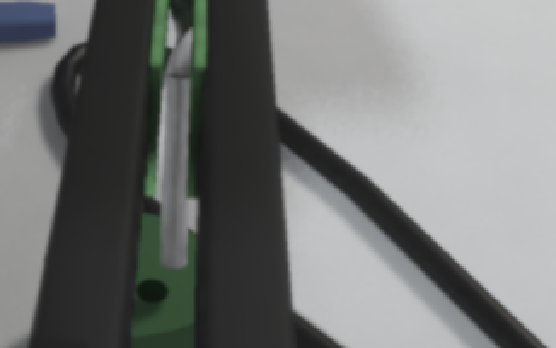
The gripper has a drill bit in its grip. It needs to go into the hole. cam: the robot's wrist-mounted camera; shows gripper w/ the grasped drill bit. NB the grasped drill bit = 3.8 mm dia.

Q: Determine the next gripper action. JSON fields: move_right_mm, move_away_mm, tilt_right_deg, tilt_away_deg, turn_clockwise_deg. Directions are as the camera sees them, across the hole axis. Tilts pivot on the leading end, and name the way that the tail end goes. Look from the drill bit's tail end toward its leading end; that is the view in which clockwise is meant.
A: {"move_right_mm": -2.7, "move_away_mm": -0.8, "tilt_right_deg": 1, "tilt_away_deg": -21, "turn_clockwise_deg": 0}

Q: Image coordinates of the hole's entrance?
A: (152, 290)

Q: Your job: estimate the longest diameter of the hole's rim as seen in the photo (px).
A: 33

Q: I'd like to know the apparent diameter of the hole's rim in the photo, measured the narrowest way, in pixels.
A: 24

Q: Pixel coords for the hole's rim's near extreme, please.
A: (151, 303)

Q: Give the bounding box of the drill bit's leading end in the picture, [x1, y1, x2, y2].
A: [159, 259, 186, 270]

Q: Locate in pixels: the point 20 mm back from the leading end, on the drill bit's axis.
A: (178, 127)

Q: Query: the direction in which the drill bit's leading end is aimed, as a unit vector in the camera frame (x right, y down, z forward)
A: [-0.03, 0.99, 0.12]

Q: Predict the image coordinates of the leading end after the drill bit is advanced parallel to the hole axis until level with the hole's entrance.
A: (171, 288)

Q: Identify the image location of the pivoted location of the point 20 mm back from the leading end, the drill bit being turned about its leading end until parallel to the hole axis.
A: (179, 151)
